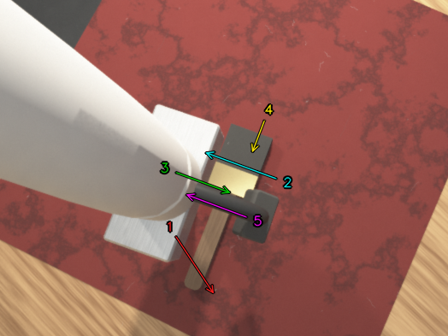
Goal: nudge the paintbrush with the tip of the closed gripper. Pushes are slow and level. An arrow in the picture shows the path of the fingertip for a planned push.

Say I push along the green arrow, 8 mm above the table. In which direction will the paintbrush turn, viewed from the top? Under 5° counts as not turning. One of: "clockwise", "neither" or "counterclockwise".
neither
